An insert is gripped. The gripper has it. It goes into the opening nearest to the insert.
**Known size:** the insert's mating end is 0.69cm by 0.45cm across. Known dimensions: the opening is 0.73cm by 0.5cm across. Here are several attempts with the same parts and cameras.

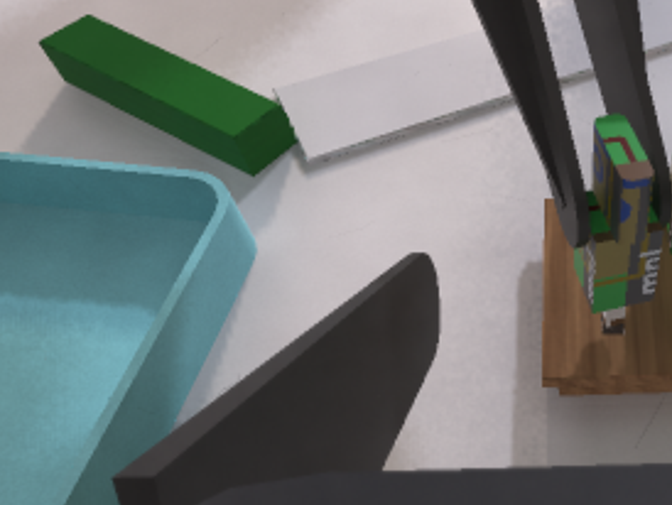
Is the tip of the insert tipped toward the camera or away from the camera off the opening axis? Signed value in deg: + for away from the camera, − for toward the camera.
-3.7
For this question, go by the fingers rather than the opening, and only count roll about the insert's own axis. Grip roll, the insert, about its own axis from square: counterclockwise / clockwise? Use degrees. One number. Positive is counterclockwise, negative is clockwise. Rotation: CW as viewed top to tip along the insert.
0.1
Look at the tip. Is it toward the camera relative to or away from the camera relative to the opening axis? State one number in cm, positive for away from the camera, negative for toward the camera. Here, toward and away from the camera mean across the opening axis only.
-0.1
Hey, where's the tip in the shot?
x=610, y=315

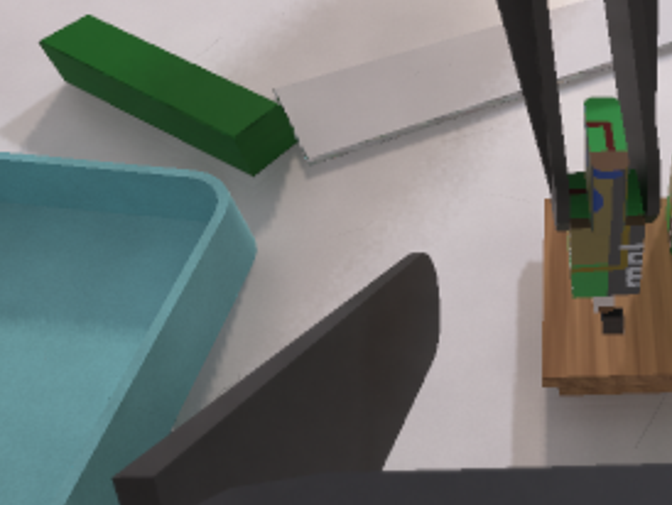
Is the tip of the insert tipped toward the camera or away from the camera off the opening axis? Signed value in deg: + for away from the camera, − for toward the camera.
0.0
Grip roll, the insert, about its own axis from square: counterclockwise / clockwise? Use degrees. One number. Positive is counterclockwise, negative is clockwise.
-3.2
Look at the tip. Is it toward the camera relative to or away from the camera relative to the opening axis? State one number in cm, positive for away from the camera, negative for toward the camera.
-0.2
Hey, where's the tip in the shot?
x=602, y=301

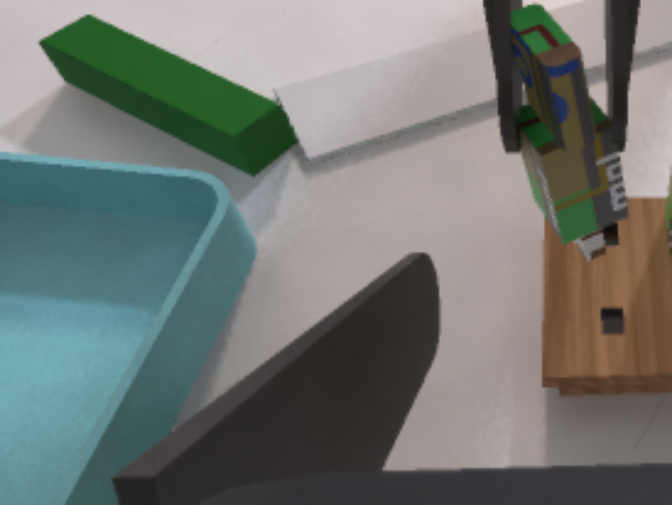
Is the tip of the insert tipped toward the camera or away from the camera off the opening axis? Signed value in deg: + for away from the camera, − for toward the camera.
-2.9
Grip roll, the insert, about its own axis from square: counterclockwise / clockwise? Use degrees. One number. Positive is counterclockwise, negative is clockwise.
23.5
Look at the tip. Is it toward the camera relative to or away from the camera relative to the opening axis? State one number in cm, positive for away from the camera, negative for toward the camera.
-0.1
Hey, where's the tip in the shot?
x=589, y=248

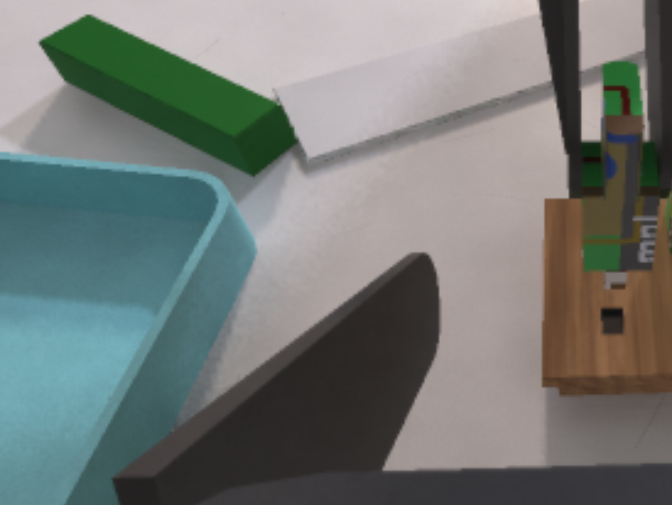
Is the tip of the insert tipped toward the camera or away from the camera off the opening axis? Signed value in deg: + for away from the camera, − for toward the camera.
0.0
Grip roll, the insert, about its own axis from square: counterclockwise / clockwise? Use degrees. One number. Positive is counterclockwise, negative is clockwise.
0.0
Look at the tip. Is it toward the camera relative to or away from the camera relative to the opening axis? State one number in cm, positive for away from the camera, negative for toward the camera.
0.0
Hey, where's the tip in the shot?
x=614, y=277

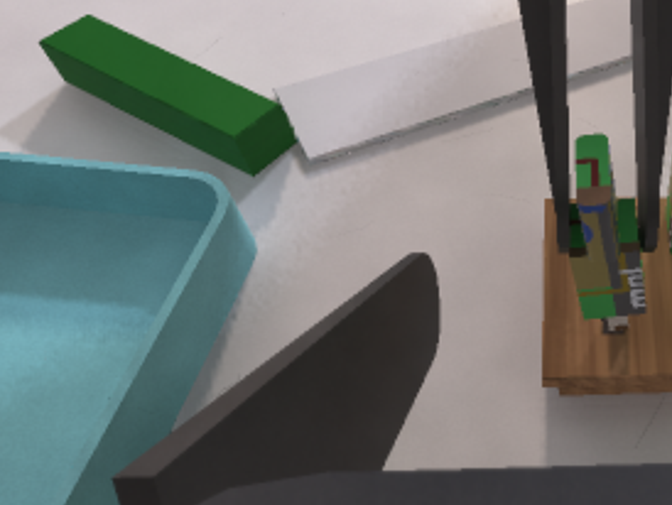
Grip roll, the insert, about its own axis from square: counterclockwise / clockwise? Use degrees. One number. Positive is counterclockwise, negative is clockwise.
0.0
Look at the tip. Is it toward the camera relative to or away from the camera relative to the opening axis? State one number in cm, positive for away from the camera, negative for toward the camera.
0.0
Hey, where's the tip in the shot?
x=618, y=319

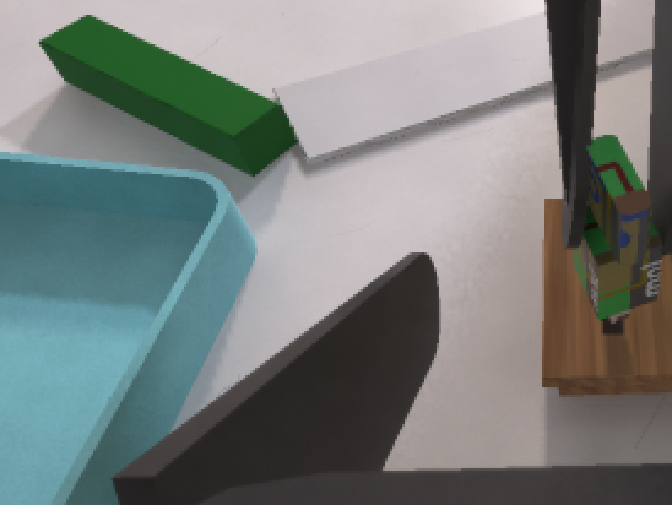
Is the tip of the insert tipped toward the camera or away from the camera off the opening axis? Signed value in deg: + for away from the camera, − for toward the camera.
5.6
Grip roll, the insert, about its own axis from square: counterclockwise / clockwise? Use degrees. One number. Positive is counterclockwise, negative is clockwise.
20.4
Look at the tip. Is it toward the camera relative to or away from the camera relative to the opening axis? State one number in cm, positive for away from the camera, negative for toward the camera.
0.1
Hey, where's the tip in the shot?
x=615, y=309

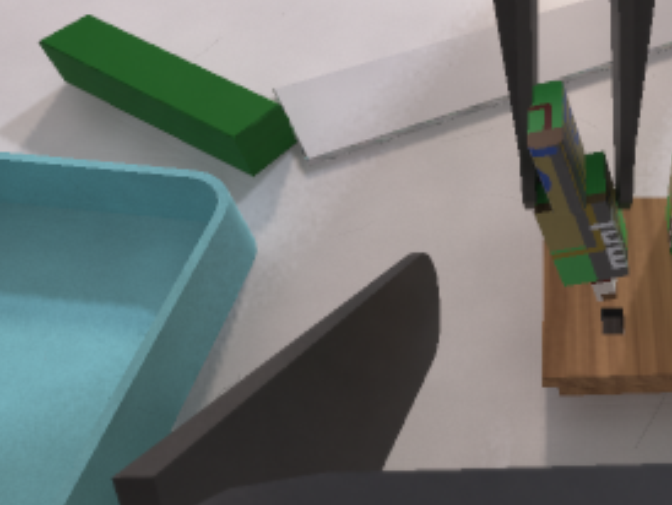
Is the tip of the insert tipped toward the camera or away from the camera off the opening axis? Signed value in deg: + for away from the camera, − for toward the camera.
-2.9
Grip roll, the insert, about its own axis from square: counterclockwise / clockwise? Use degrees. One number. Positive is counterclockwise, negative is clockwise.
-0.5
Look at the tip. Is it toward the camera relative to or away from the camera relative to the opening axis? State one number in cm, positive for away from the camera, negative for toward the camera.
0.1
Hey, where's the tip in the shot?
x=607, y=289

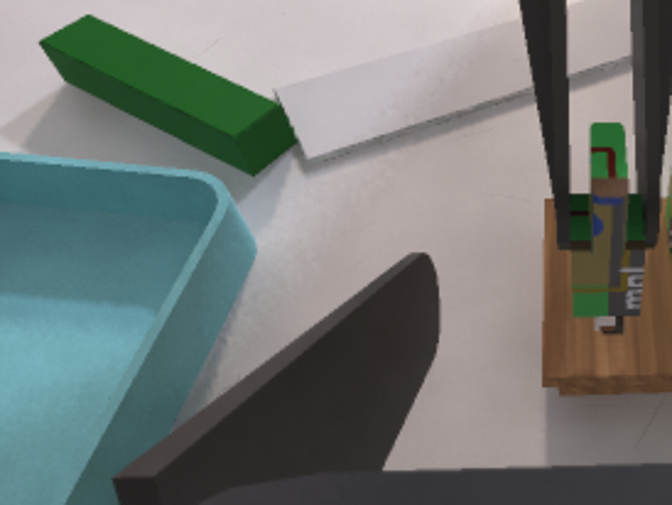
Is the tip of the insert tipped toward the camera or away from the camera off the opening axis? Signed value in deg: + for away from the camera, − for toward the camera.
0.0
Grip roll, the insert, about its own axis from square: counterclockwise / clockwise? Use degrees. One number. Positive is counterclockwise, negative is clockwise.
0.0
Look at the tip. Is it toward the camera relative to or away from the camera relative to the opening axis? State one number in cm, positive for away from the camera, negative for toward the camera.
-0.5
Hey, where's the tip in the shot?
x=604, y=319
